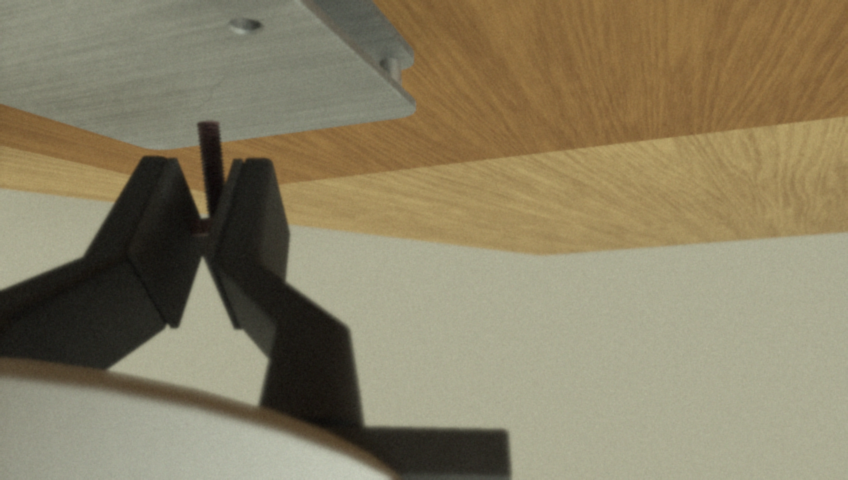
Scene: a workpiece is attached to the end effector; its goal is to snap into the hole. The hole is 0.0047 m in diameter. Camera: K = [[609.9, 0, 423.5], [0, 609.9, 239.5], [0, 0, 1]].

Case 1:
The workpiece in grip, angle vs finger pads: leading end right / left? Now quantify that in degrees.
7 degrees left
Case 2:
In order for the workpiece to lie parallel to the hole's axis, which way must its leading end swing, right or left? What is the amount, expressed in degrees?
5 degrees right
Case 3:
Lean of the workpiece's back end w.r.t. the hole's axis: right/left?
right
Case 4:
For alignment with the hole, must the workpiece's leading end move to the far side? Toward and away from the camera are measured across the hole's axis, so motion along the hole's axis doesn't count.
no
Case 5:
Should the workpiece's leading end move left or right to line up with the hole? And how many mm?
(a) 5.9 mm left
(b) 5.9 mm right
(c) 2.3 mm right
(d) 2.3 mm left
b
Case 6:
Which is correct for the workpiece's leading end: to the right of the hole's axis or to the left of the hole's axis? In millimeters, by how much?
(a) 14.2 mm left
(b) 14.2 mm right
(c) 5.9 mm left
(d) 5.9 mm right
c
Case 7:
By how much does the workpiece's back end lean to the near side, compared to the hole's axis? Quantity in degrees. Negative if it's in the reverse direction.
-4
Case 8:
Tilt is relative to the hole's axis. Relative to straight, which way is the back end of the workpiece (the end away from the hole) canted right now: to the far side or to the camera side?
Far side
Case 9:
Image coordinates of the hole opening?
x=245, y=26
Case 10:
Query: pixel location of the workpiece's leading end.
x=208, y=122
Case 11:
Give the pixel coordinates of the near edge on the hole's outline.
x=246, y=19
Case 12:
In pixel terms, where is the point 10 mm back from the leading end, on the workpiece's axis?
x=214, y=179
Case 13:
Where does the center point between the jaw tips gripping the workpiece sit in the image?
x=220, y=199
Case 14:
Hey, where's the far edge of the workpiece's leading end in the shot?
x=208, y=125
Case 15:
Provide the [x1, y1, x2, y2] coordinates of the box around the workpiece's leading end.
[196, 120, 220, 125]
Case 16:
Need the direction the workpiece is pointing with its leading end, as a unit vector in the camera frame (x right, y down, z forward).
[-0.11, -0.99, 0.00]
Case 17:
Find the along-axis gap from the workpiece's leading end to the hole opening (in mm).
10.8
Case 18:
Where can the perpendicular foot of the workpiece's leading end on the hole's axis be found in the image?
x=246, y=94
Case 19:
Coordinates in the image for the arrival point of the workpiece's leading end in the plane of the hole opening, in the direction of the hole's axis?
x=208, y=63
